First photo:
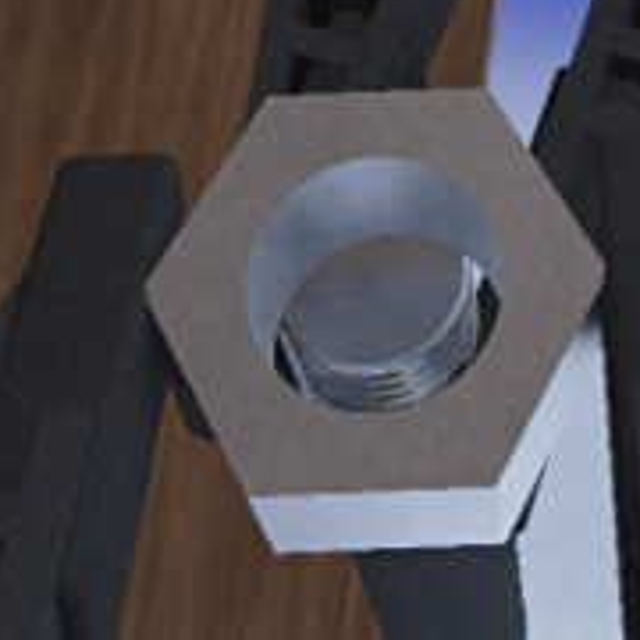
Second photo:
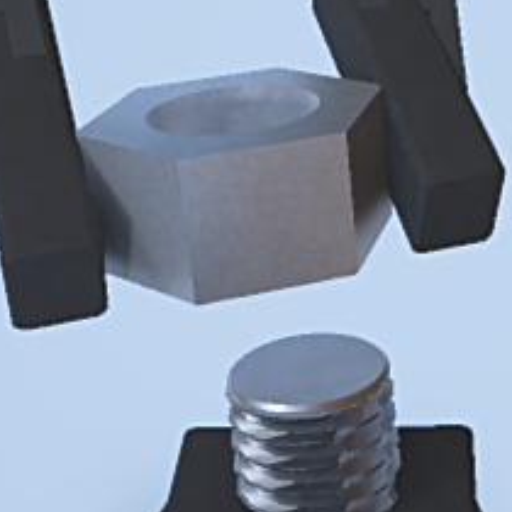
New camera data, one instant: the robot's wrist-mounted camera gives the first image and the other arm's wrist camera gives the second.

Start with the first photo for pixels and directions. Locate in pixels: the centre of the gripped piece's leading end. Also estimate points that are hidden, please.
(392, 349)

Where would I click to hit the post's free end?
(368, 267)

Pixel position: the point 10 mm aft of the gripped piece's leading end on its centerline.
(379, 299)

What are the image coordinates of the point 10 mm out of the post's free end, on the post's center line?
(355, 217)

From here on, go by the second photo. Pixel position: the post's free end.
(307, 367)

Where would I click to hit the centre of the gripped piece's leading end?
(248, 243)

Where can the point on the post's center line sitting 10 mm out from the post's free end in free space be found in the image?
(297, 268)

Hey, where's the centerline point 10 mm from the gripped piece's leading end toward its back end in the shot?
(237, 145)

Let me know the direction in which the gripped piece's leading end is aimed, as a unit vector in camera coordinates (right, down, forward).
[0.07, 0.95, 0.31]

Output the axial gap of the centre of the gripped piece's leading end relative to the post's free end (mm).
9.7 mm

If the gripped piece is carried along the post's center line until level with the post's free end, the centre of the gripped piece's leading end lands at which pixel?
(258, 333)

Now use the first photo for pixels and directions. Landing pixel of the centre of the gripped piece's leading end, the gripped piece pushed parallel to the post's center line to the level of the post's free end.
(402, 392)

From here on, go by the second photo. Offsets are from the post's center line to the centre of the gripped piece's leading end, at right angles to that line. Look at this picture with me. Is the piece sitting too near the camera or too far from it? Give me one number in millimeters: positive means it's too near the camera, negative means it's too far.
-8.7 mm

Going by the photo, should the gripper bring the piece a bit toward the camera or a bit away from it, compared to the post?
A bit toward the camera, 8.7 mm.
